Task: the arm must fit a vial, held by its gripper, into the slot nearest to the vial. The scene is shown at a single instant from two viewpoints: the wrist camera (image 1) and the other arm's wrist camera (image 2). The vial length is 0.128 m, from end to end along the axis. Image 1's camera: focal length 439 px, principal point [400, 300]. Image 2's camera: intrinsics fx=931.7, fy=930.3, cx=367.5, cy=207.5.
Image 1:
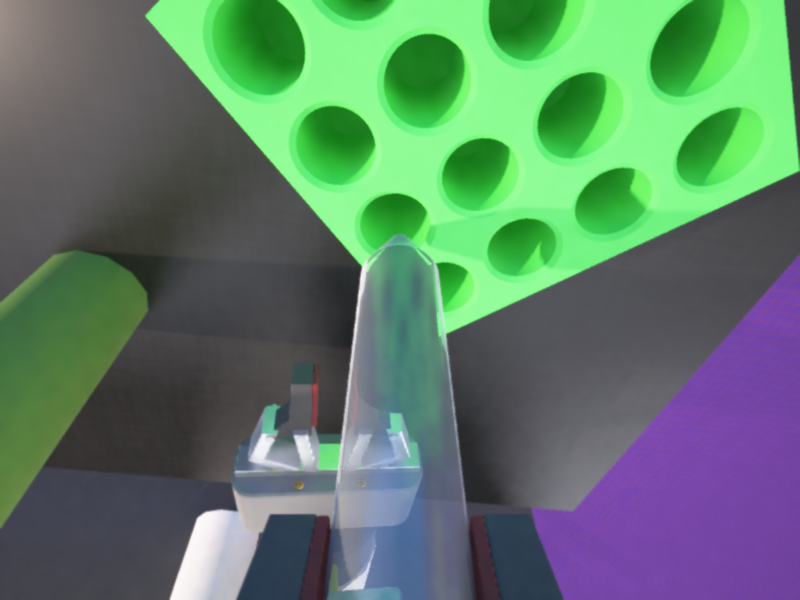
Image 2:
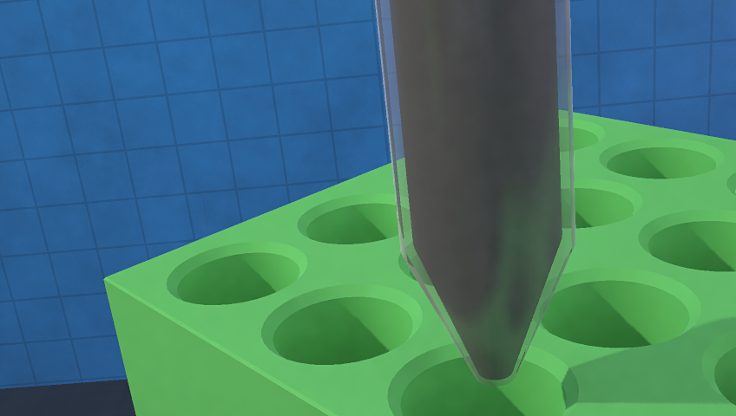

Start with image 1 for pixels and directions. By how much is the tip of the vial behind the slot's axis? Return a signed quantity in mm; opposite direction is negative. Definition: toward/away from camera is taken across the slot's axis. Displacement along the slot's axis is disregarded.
3
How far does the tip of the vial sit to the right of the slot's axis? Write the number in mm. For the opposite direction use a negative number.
2
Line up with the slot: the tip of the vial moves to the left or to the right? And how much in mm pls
2 mm left
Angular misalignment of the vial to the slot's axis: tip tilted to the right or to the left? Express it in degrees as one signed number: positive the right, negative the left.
0.0
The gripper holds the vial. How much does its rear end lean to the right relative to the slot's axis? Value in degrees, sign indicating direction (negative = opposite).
0.0
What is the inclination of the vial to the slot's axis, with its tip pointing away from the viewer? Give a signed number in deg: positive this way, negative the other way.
0.0
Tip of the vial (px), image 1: [399, 241]
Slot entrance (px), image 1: [395, 228]
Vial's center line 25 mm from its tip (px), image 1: [399, 280]
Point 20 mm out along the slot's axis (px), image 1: [394, 257]
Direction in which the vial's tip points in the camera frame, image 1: [0.00, -0.63, 0.78]
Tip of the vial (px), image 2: [495, 374]
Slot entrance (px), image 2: [481, 388]
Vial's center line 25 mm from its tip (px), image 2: [486, 234]
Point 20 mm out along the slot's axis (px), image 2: [474, 281]
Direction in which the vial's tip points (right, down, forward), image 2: [0.11, 0.92, 0.37]
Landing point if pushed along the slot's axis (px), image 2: [497, 396]
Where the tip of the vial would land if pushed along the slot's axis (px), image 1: [399, 235]
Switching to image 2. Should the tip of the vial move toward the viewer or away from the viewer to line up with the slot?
Away
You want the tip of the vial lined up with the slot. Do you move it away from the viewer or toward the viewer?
Away
